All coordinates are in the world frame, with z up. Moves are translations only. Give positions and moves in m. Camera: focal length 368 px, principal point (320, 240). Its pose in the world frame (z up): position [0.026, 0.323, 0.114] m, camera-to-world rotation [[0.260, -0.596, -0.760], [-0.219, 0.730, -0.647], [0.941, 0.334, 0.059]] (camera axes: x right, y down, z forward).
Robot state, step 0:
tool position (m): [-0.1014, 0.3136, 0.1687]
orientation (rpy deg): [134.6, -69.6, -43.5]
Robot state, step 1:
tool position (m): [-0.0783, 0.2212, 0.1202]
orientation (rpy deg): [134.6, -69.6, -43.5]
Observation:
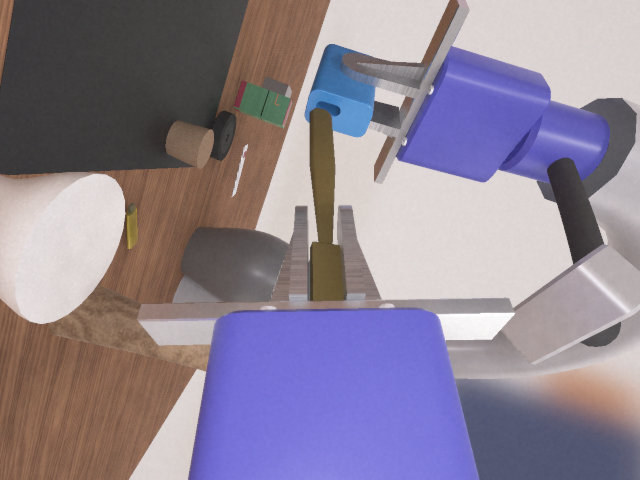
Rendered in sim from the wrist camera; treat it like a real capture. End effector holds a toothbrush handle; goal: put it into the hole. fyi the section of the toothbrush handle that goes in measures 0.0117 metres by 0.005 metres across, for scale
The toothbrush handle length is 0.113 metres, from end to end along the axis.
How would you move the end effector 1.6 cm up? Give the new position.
[-0.0783, 0.2212, 0.1362]

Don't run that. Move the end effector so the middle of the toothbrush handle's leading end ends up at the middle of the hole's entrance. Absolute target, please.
[-0.0761, 0.2202, 0.1237]

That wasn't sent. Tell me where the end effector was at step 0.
[-0.1014, 0.3136, 0.1687]
